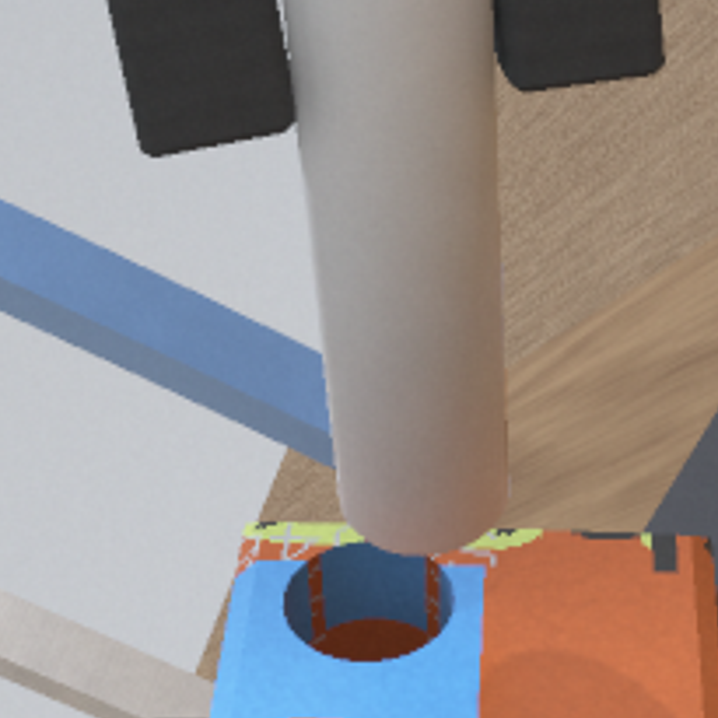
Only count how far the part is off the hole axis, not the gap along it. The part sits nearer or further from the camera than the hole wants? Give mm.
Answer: Further, 1.1 mm.
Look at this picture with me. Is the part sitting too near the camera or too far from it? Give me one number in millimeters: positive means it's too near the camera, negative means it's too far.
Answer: -1.1 mm
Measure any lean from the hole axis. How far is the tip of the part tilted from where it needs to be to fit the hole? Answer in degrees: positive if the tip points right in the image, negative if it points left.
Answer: +2.8°
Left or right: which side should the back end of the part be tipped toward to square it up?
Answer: Right
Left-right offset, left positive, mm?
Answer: -4.2 mm
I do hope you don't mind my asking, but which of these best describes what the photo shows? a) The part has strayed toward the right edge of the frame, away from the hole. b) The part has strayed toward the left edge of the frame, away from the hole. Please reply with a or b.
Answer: a
